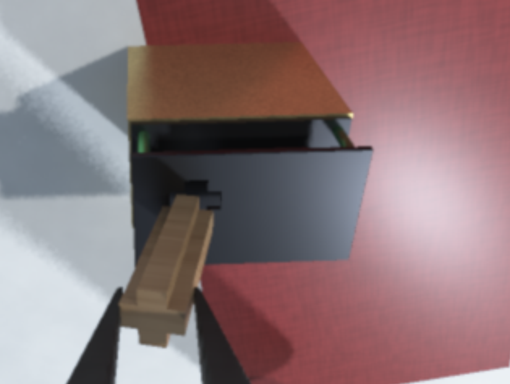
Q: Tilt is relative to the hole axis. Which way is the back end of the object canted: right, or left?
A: It's canted left.
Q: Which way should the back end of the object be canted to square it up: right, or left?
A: It should be canted right.
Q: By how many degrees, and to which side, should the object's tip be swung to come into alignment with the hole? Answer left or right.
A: 13 degrees, left
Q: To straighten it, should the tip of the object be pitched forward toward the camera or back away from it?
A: The tip should be pitched forward toward the camera.
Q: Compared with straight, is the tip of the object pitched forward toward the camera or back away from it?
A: The tip is pitched back away from the camera.
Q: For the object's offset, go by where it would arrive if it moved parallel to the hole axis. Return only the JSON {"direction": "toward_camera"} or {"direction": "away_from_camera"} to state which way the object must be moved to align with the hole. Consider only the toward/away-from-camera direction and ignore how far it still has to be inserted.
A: {"direction": "toward_camera"}
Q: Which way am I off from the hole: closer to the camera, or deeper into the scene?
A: Deeper into the scene.
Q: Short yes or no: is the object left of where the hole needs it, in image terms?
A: Yes
